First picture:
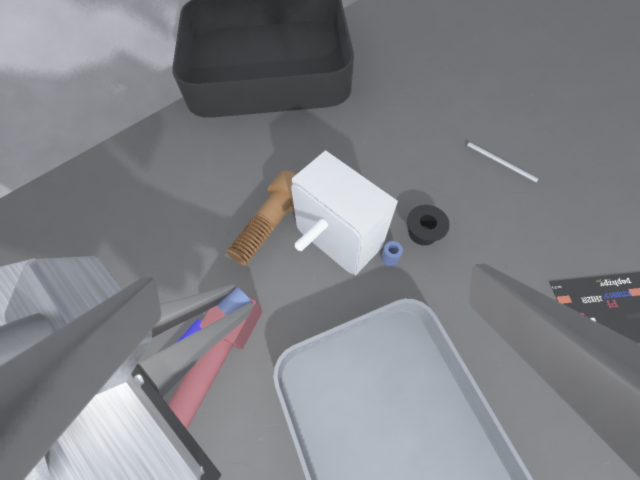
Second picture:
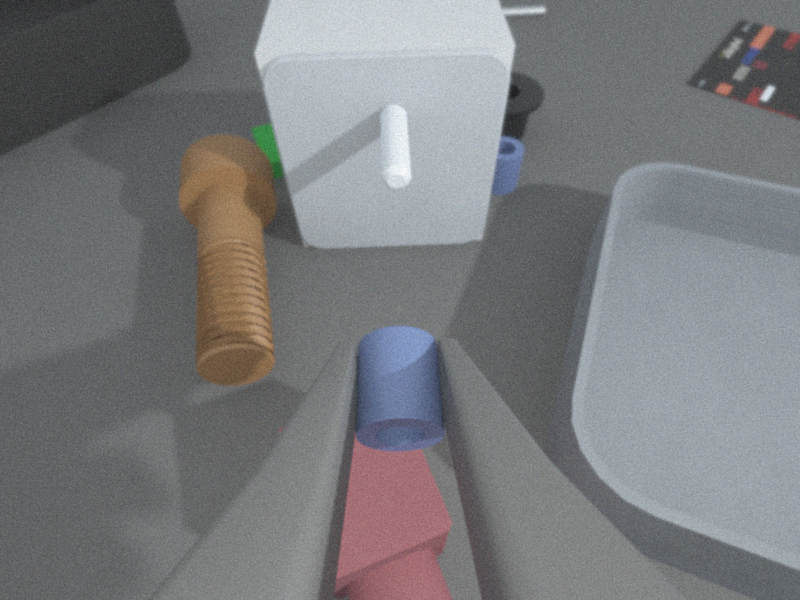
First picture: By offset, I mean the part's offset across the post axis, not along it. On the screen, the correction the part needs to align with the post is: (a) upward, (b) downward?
(b) downward
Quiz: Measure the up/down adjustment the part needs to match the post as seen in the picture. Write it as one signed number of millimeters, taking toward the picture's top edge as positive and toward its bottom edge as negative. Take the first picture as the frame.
-0.8 mm
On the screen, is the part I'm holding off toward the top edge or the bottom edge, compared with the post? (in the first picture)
top
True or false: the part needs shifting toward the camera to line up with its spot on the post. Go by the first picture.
True
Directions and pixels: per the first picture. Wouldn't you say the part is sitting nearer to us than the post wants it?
No
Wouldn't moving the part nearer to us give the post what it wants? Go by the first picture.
Yes
